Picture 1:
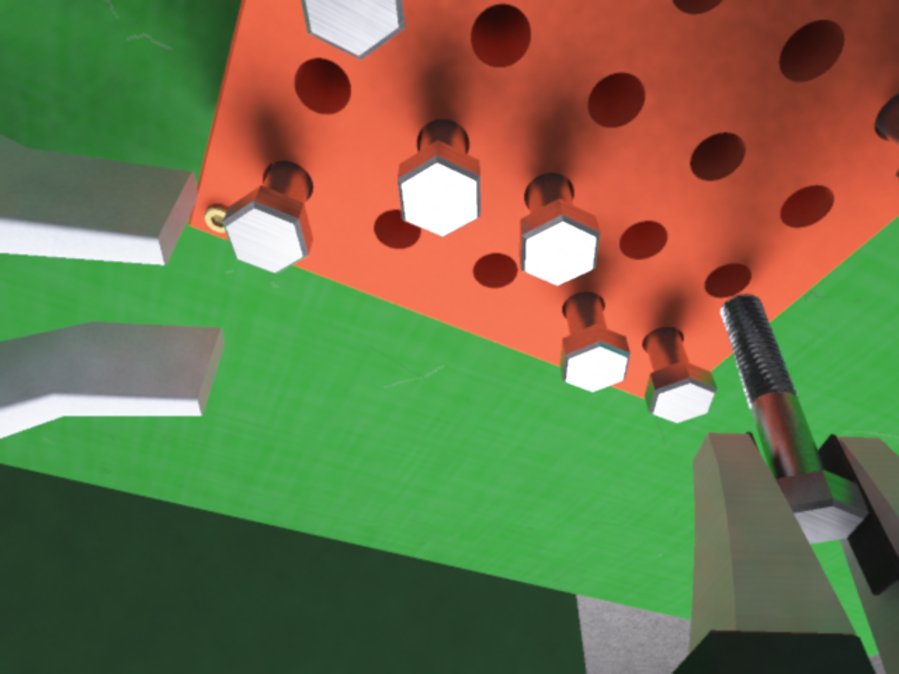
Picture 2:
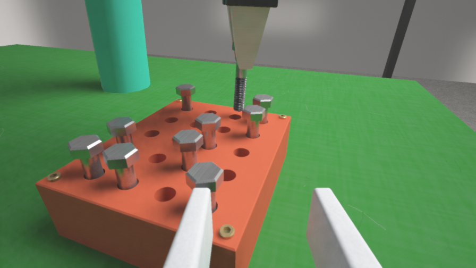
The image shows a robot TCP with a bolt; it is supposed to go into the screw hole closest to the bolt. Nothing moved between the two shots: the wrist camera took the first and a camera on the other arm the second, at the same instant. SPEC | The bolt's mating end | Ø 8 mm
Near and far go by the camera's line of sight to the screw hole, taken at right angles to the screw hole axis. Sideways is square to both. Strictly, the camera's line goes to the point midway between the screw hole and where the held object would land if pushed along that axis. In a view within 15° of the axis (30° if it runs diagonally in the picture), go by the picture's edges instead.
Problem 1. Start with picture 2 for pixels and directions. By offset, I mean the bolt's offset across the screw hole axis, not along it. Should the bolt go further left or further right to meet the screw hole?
left
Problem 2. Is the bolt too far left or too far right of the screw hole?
right
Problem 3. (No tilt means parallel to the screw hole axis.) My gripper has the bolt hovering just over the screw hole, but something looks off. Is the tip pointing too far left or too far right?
Too far left.
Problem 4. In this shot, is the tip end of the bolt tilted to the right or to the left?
It's tilted to the left.
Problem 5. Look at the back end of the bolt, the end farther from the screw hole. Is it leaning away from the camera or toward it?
Toward it
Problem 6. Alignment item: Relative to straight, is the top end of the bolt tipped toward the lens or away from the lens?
The top end is tipped 4° toward the lens.
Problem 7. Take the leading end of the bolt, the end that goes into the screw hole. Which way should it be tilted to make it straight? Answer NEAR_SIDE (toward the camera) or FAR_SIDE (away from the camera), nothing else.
NEAR_SIDE
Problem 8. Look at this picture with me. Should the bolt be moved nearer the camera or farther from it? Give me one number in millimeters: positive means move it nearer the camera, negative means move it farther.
+2.2 mm
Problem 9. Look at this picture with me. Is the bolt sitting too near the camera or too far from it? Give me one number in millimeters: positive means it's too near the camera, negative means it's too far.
-2.2 mm
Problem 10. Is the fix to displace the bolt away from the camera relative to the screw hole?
No
